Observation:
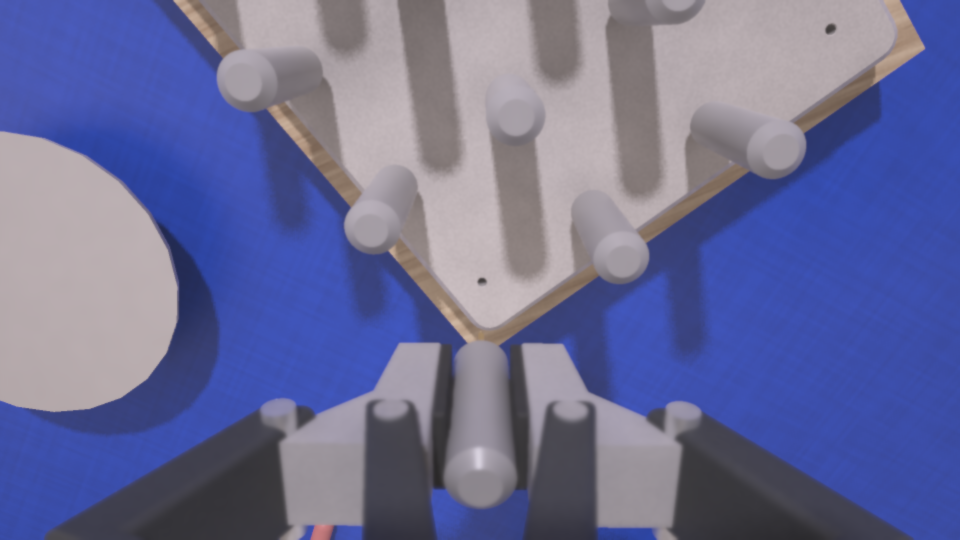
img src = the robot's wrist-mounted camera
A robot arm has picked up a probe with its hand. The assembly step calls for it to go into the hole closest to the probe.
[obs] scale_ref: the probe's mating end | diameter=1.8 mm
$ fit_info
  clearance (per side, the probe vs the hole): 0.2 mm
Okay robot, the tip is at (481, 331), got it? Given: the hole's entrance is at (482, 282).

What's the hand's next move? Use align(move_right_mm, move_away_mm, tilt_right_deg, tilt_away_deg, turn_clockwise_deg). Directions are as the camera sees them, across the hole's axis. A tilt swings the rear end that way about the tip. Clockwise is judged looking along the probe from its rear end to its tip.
align(0.2, 0.1, 0, 0, 0)
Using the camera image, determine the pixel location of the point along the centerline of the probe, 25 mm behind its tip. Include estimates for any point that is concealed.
(480, 392)
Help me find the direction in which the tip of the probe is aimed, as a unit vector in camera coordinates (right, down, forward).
[0.00, -0.33, 0.94]
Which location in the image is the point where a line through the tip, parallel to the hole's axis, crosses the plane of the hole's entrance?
(481, 282)
